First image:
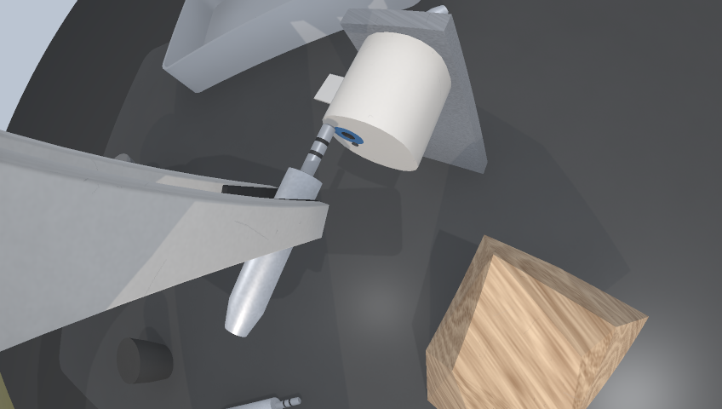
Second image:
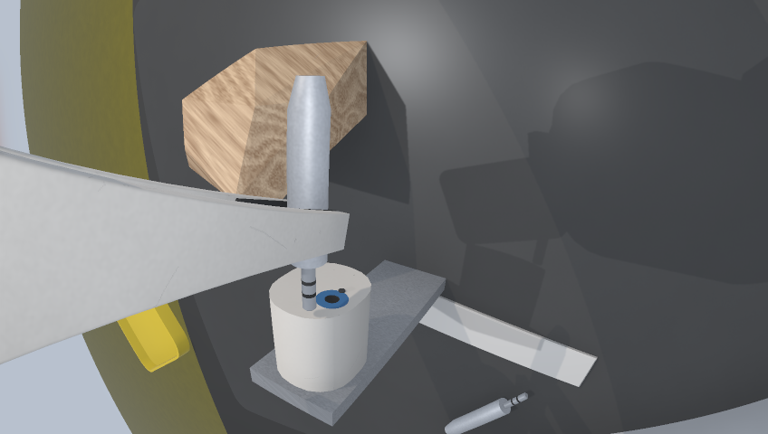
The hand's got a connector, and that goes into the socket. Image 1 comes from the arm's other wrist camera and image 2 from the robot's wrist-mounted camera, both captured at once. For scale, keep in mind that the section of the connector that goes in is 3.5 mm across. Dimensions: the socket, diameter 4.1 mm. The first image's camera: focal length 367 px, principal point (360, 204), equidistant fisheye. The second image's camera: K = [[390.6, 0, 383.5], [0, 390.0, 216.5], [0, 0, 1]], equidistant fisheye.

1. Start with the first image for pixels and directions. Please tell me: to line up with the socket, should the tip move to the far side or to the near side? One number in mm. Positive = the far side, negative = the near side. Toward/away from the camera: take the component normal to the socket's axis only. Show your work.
The first image: tip at (330, 126), socket at (348, 135)
The second image: tip at (309, 308), socket at (332, 299)
Let g be the gap along the axis, d the offset away from the first image's camera, and s the offset to the right in the first image
s ≈ -5.4 mm
In the first image it looks -0.2 mm out along the axis: 0.96 g + 0.29 d + 0.01 s = -0.2
In the second image it looks -5.7 mm across the axis (right is positive): 0.95 d - 0.32 s = -5.7
Solving: g = 2.2 mm, d = -7.8 mm
Final answer: 7.8
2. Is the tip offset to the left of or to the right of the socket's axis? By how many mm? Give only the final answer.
Left, 5.4 mm
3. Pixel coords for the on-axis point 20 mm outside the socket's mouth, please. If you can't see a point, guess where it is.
(316, 202)
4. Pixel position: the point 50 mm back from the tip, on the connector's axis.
(244, 311)
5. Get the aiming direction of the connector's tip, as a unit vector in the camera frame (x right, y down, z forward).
[0.41, -0.90, 0.14]
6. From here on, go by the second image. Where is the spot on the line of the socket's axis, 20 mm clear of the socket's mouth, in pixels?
(332, 231)
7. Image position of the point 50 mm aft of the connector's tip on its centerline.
(309, 102)
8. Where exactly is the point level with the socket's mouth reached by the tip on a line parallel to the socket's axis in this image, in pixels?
(309, 315)
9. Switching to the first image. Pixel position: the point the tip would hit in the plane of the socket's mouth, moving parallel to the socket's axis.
(333, 118)
